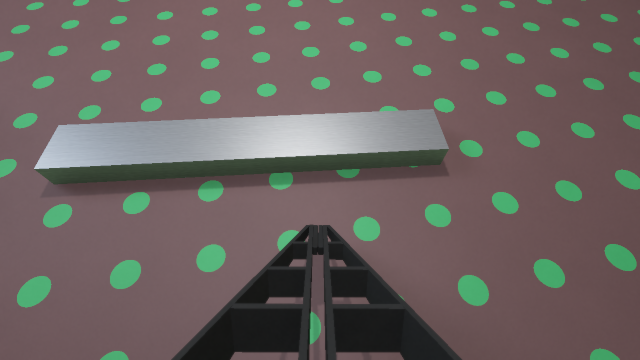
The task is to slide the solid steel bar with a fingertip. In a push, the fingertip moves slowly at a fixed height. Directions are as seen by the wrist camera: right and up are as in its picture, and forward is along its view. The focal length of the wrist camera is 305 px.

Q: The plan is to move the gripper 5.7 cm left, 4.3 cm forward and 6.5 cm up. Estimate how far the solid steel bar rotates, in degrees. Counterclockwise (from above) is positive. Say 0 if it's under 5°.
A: 0
